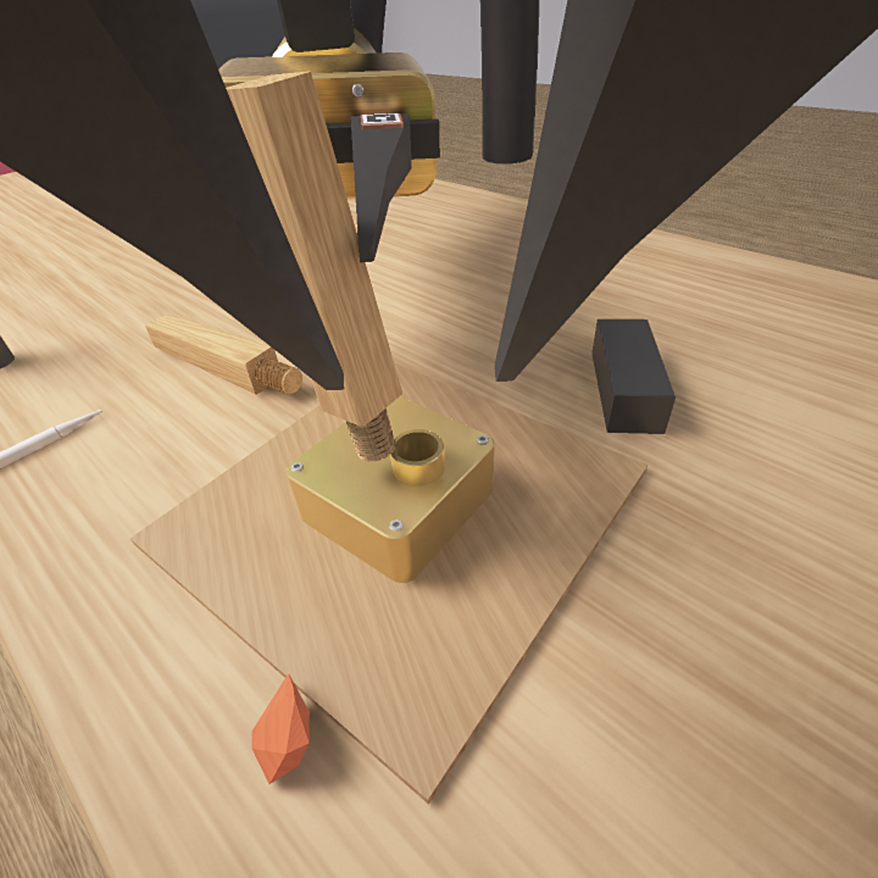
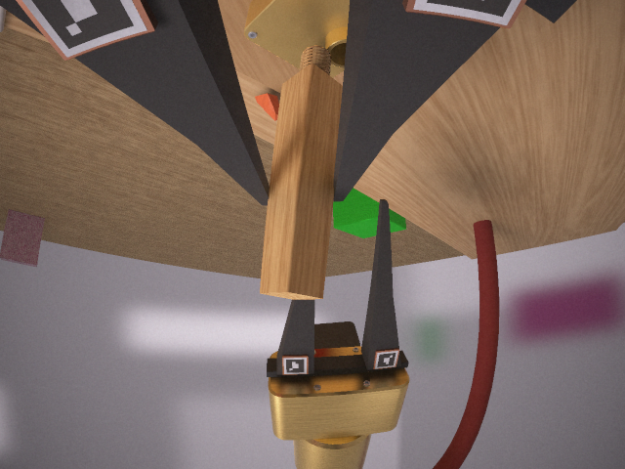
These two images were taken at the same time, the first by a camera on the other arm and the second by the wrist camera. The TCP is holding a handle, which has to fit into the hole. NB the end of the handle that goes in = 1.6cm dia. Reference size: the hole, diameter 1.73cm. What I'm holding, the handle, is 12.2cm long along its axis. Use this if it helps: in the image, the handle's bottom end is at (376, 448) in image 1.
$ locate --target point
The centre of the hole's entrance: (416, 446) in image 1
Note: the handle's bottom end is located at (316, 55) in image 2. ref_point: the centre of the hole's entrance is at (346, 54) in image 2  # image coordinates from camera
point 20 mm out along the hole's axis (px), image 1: (412, 406)
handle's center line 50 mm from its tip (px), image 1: (342, 336)
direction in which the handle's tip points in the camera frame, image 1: [0.15, 0.75, 0.64]
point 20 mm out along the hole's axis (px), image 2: (349, 80)
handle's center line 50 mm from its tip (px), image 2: (308, 128)
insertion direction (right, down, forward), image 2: [-0.02, -0.96, 0.27]
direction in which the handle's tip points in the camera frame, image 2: [0.08, -0.95, 0.30]
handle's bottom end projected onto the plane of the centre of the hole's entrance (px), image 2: (316, 54)
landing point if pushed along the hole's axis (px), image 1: (376, 451)
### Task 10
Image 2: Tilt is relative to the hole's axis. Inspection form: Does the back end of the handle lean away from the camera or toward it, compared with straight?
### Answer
The back end leans 2° toward the camera.
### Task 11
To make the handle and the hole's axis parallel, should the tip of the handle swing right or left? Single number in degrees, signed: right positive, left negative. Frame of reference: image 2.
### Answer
-5
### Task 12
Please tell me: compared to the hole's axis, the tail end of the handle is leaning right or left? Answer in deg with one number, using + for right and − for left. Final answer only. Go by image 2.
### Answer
-5
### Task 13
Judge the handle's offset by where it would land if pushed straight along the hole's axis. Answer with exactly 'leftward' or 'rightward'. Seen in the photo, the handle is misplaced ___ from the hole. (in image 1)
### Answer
leftward
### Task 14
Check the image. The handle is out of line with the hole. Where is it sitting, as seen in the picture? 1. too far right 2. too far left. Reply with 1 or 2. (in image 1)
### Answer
2
